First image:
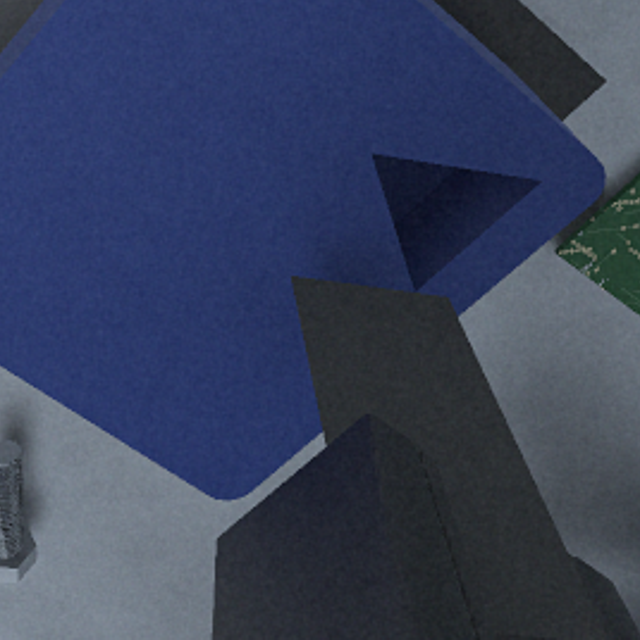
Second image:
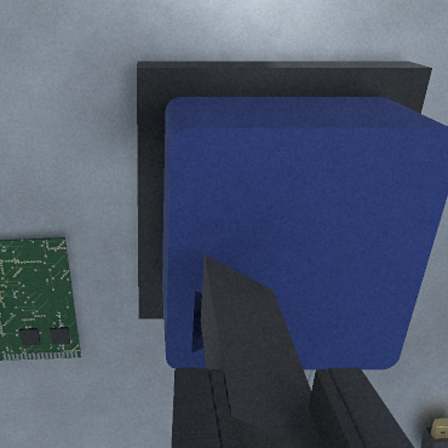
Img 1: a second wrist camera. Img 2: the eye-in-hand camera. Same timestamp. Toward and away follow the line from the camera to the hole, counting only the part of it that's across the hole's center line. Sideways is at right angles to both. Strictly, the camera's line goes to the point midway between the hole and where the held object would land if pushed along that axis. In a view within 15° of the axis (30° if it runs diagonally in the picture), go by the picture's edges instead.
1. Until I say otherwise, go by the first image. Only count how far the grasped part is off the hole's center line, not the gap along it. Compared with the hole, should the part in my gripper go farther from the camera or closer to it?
It should go closer to the camera.
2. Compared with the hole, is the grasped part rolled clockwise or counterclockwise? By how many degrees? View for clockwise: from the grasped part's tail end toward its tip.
0°
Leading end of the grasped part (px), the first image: [358, 323]
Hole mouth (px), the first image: [442, 210]
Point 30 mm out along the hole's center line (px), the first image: [516, 348]
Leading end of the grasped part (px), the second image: [225, 289]
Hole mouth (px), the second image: [216, 322]
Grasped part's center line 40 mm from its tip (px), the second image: [254, 417]
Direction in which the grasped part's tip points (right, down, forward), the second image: [0.03, -0.36, 0.93]
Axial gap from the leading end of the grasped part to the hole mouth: 7.4 mm
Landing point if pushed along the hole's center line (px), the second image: [221, 273]
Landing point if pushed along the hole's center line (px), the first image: [348, 292]
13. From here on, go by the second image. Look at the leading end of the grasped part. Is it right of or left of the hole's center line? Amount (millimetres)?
Right, 5.2 mm
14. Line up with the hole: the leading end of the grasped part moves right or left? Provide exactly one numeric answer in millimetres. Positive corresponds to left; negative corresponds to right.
5.2
